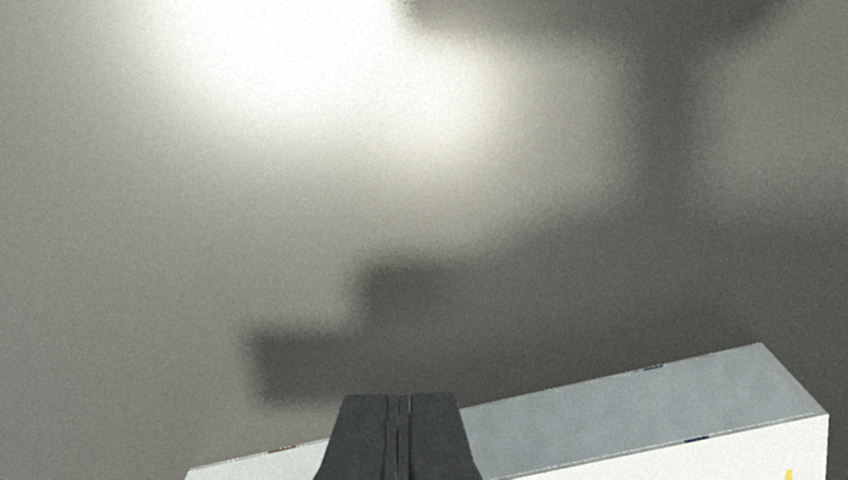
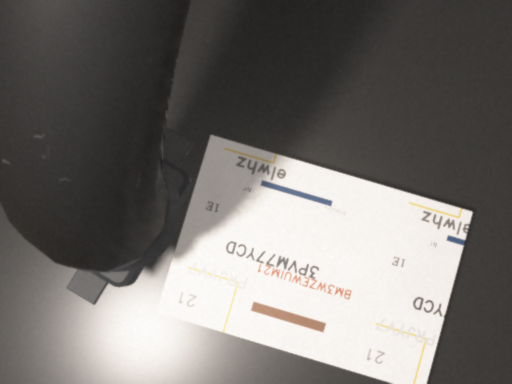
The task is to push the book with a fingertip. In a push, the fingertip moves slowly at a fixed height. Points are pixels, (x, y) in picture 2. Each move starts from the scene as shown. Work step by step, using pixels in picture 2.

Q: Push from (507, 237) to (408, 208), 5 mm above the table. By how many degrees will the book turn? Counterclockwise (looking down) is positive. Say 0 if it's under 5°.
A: Center of mass: (314, 261)
Looking along the push, its line passes 63 mm right of the center of mass.
Pushing on the right turns it counterclockwise.
Answer: 12

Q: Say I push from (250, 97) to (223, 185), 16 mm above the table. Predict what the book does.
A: Center of mass: (314, 261)
Looking along the push, its line passes 86 mm right of the center of mass.
Pushing on the right turns it counterclockwise.
Answer: It slides, and turns counterclockwise by about 15° (seen from above).

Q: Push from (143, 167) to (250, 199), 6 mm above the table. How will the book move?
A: Center of mass: (314, 261)
Looking along the push, its line passes 34 mm left of the center of mass.
Pushing on the left turns it clockwise.
Answer: It slides, and turns clockwise by about 10° (seen from above).

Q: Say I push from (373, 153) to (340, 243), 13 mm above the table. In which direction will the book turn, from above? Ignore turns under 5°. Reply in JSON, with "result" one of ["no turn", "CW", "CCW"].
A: Center of mass: (314, 261)
Looking along the push, its line passes 15 mm left of the center of mass.
Pushing on the left turns it clockwise.
Answer: {"result": "CW"}

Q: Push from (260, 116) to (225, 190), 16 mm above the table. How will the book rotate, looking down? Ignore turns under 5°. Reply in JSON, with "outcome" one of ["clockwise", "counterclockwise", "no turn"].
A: Center of mass: (314, 261)
Looking along the push, its line passes 88 mm right of the center of mass.
Pushing on the right turns it counterclockwise.
Answer: {"outcome": "counterclockwise"}
